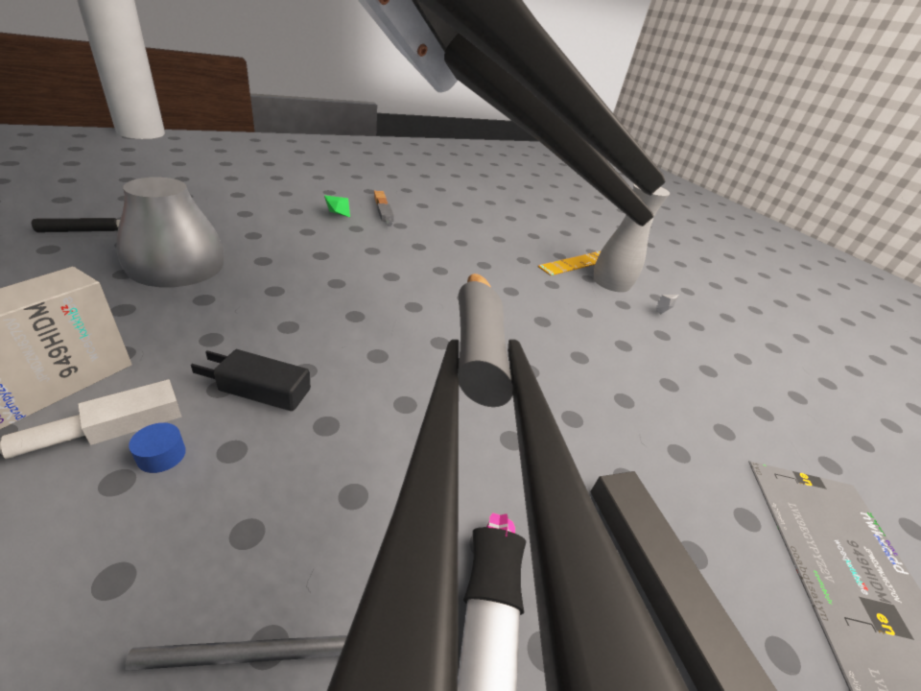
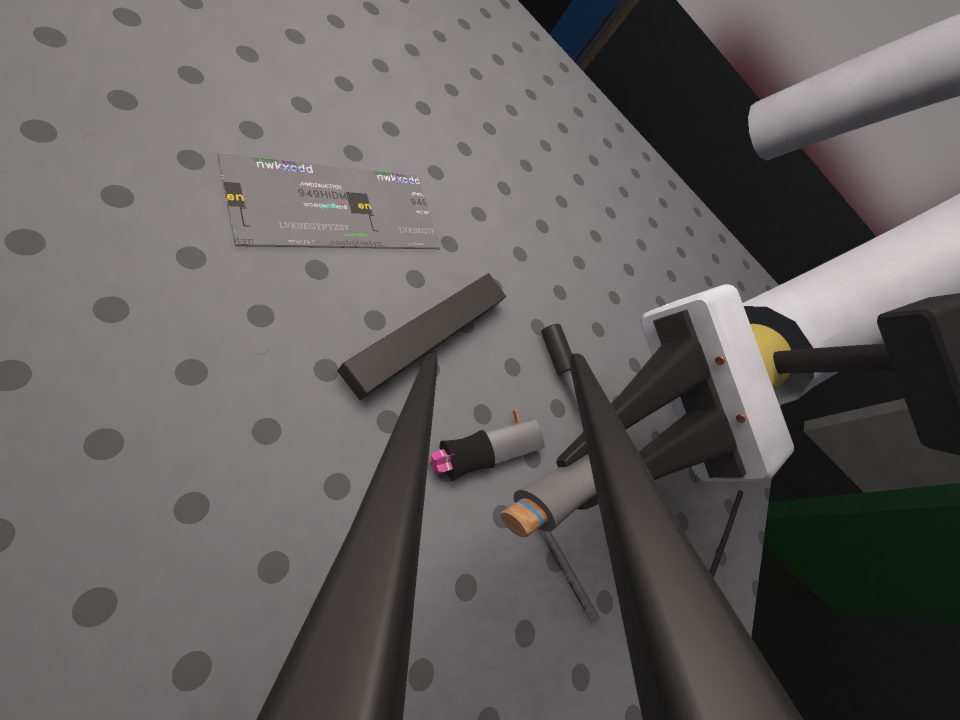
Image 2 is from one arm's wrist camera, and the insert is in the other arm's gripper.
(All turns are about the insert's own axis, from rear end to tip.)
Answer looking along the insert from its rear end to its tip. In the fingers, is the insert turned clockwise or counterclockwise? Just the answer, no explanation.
counterclockwise
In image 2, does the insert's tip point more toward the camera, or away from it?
toward
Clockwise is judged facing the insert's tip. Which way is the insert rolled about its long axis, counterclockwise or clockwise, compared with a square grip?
clockwise
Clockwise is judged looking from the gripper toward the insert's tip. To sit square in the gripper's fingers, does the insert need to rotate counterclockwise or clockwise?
clockwise
